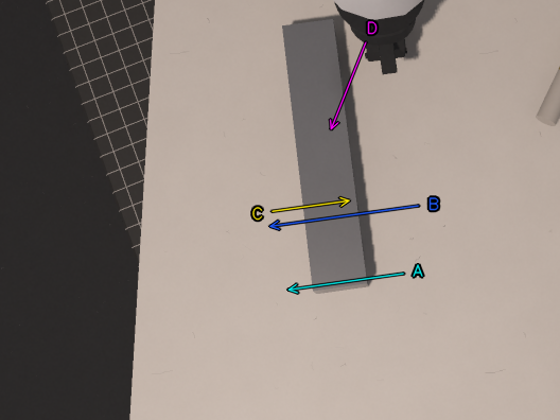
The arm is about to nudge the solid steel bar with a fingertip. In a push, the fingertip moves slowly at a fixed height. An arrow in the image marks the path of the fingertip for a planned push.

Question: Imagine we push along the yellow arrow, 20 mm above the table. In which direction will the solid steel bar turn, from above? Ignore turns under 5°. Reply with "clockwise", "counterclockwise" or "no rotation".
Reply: counterclockwise
